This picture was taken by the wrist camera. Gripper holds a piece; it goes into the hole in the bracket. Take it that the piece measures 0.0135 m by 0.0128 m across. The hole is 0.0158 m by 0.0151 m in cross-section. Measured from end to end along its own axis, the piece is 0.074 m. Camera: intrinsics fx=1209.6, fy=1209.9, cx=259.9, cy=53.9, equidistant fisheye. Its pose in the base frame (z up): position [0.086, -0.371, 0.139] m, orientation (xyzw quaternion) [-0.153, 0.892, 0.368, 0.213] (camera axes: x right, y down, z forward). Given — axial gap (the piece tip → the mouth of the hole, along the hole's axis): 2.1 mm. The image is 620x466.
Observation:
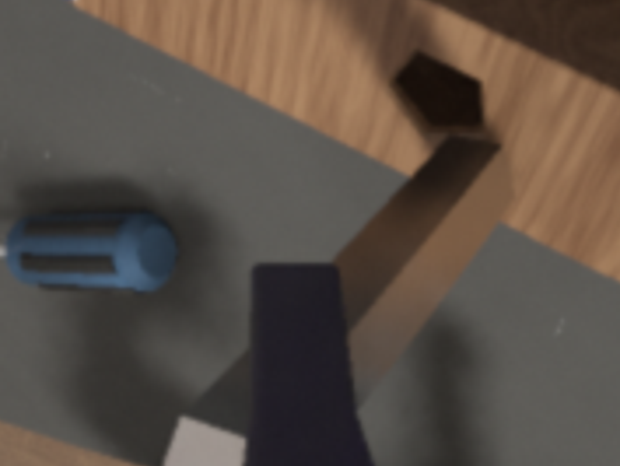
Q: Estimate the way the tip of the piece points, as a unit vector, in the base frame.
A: [-0.06, 0.31, -0.95]

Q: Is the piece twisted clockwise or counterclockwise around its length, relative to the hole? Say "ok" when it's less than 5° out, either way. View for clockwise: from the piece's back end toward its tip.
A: counterclockwise

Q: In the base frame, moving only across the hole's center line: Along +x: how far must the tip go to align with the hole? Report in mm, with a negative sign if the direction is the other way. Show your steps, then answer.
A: Move right ≈ -10.2 mm, along [-0.99, 0.13, 0.00]
Move farther from the camera ≈ -7.4 mm, along [0.13, 0.99, 0.00]
x: -10.2 × -0.99 + -7.4 × 0.13 = 9.1 mm
Final answer: 9.1

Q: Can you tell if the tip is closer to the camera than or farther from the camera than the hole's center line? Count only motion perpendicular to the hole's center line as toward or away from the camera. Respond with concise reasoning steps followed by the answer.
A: Tip at (473, 174), hole at (437, 99)
Gap along the axis ≈ 2.1 mm
Pushed straight in, it lands at (479, 165)
Its miss has a component of 34.3 px farther from the camera
Scale that way ≈ 4.6 px/mm
Offset = 34.3 / 4.6 = 7.5 mm
Final answer: farther

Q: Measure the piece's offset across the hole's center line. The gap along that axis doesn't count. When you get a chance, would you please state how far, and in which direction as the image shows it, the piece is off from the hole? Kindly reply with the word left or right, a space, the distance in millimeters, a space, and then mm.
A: right 10.2 mm

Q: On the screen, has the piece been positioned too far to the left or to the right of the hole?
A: It has been positioned too far to the right.

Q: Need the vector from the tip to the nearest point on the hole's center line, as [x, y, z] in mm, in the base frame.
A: [9.2, -8.7, 0.0]

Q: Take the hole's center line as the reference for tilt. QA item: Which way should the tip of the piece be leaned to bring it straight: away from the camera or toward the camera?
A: The tip should be leaned 18° toward the camera.

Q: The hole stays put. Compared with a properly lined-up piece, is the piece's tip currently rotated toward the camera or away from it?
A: The tip is rotated 18° away from the camera.
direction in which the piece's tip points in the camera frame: [0.48, -0.32, 0.82]
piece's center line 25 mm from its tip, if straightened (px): (402, 296)
